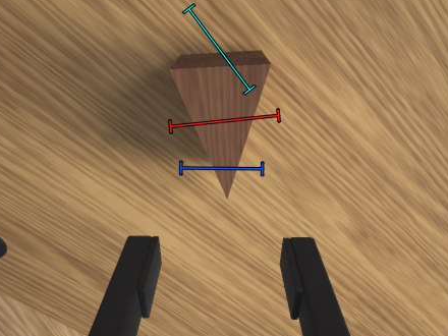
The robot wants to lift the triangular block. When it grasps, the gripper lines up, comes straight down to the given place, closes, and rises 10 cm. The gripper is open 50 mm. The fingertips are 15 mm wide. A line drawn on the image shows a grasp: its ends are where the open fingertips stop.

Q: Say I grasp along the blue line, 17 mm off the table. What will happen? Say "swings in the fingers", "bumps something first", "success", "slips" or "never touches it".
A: success
